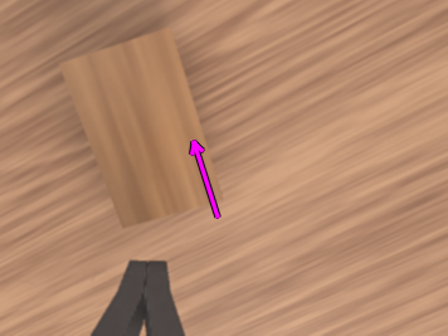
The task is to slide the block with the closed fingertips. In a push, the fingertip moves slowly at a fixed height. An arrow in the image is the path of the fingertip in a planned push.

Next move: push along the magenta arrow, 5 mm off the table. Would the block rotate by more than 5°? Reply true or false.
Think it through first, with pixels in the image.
The push goes from (217, 216) to (194, 142).
In the image, it goes mostly up.
The center of mass is at (148, 124). Projected to the push's height, it's at (150, 118).
The push's line passes right of the center of mass.
Pushing up, right of the center of mass, turns it counterclockwise.
Answer: true
